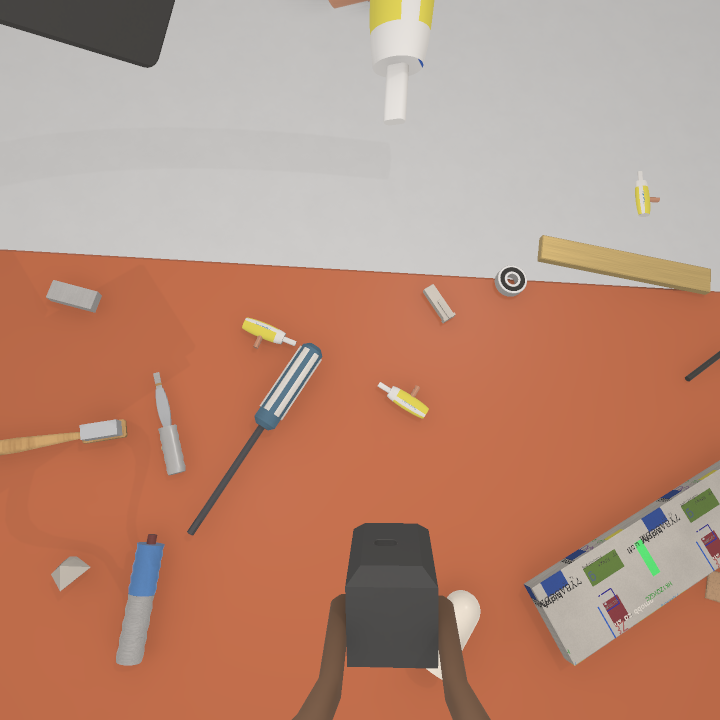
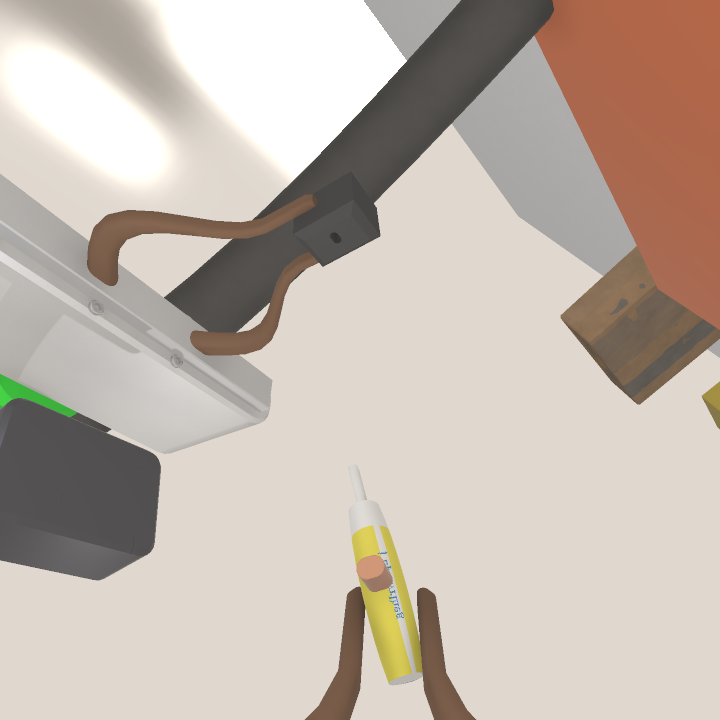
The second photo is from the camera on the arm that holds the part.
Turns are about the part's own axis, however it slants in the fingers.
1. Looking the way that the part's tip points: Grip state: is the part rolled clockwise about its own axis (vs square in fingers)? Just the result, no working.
No
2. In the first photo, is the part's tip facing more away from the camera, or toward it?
Toward
